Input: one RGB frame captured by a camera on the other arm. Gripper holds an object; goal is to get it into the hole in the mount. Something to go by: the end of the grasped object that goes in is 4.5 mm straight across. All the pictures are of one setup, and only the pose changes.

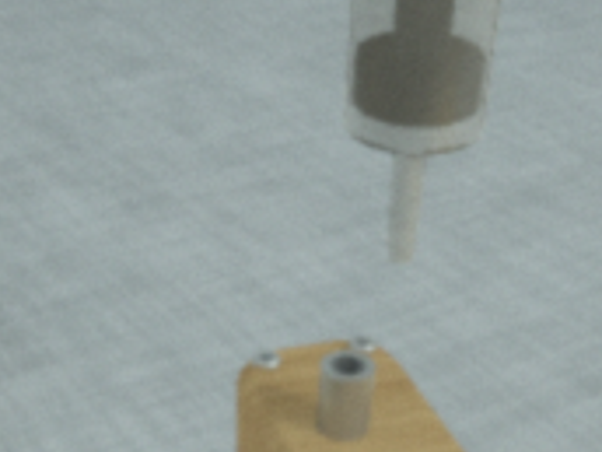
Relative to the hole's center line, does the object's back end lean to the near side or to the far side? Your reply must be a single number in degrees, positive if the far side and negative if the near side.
-2

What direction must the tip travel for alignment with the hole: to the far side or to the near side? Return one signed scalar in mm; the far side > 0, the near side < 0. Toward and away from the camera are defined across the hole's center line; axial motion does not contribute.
2.6

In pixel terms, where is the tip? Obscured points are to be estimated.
[399, 257]

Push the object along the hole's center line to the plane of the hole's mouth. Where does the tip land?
[386, 378]

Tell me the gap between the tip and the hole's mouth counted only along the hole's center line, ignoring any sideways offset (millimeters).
19.6 mm

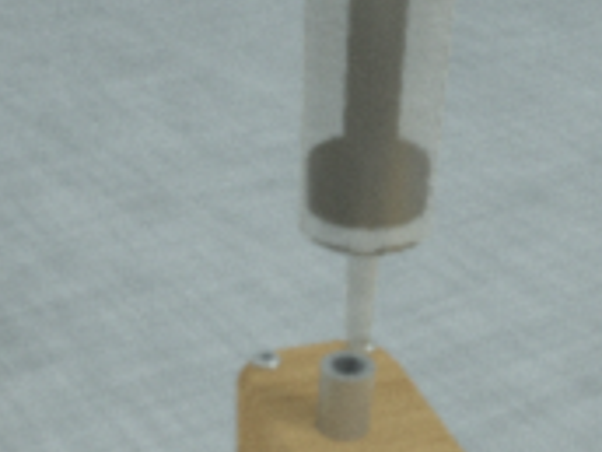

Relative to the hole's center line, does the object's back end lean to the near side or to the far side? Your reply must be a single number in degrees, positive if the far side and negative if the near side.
0

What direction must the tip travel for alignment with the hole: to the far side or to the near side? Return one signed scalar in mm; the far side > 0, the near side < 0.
3.9

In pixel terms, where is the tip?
[357, 345]

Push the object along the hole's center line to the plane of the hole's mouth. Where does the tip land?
[353, 380]

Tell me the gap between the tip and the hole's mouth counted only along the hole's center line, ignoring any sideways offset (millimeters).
6.0 mm

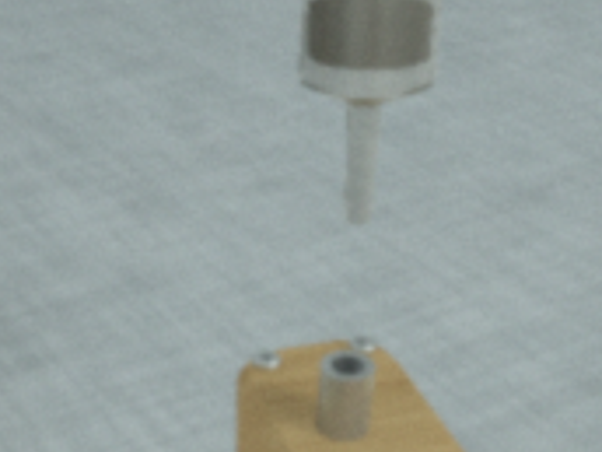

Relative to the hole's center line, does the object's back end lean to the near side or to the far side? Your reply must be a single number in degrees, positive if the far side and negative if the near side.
6

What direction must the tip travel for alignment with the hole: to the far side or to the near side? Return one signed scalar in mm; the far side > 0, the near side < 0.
-2.1

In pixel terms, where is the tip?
[357, 219]

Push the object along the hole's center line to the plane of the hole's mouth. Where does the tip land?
[345, 357]

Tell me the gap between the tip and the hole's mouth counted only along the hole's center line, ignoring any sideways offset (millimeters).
22.5 mm

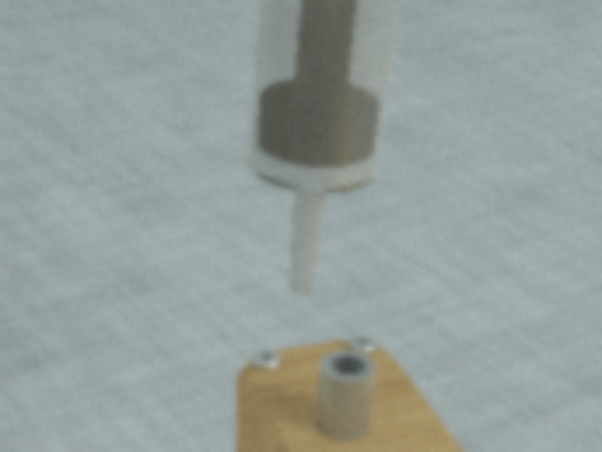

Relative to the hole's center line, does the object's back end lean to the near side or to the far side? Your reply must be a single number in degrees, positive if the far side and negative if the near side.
1

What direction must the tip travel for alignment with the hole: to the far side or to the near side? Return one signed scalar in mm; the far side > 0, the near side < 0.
-3.3

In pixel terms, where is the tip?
[300, 289]

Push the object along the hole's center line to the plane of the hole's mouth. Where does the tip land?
[297, 350]

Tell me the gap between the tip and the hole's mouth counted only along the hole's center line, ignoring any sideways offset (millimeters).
10.4 mm
